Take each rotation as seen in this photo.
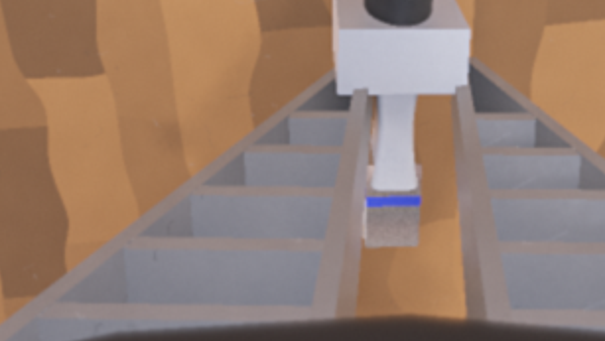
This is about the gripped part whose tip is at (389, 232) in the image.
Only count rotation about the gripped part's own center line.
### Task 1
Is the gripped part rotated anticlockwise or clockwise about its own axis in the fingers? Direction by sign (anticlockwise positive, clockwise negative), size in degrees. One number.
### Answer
7
